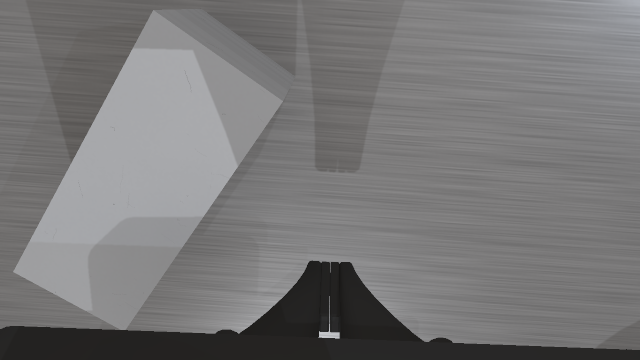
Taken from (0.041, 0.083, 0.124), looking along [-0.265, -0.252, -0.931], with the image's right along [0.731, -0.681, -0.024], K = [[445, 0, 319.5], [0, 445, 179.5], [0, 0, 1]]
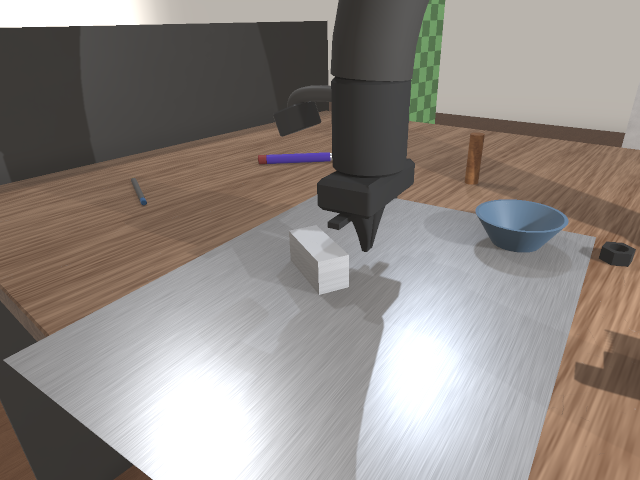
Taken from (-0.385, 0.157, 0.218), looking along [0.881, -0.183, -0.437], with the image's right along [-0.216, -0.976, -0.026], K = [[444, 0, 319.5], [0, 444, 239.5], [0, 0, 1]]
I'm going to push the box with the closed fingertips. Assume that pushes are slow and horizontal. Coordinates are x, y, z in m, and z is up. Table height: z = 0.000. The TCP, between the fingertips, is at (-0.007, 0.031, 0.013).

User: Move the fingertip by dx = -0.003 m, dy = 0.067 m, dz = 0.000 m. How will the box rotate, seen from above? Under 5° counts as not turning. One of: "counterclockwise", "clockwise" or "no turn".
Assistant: counterclockwise
